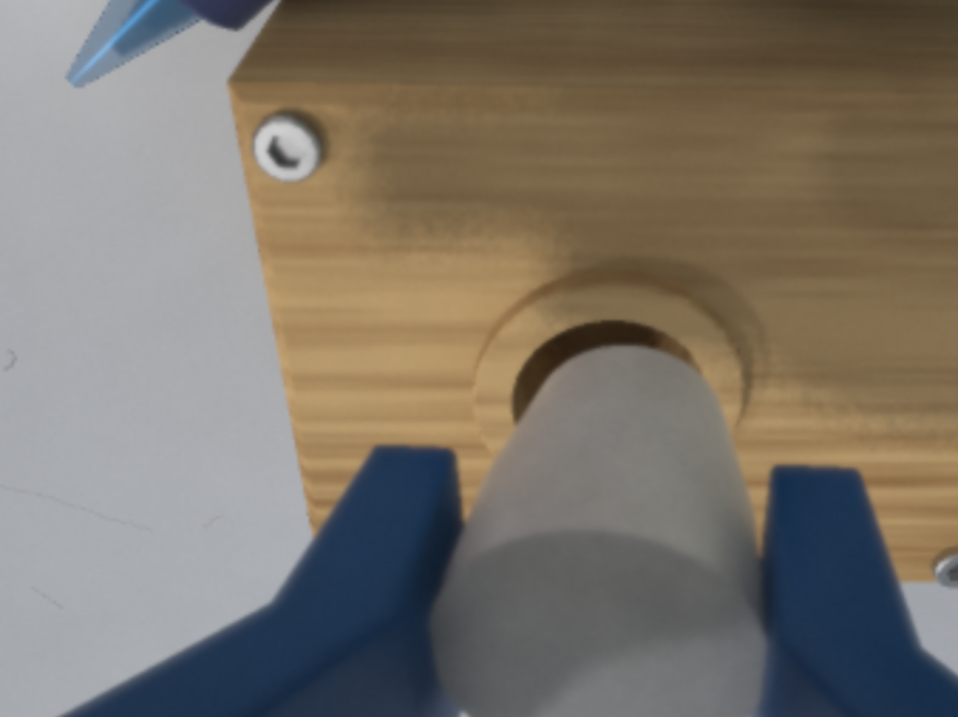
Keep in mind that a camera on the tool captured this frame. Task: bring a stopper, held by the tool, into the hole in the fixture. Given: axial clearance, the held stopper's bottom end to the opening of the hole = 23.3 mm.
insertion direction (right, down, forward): [-0.03, -0.65, 0.76]
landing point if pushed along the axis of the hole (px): [614, 301]
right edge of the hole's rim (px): [706, 395]
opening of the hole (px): [609, 405]
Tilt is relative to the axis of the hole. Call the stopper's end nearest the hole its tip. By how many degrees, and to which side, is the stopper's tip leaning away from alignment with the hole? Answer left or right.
7.9 degrees, right
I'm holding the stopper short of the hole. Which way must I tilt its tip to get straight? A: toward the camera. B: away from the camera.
A
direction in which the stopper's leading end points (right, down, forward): [0.12, -0.61, 0.79]
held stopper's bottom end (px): [628, 430]
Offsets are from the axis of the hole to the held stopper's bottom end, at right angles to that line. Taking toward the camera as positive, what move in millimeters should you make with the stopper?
-14 mm
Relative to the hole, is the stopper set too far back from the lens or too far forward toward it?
Too far forward toward the lens, 14 mm.
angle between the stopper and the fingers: 0.0 degrees
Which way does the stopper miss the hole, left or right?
right
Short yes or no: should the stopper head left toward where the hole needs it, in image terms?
Yes
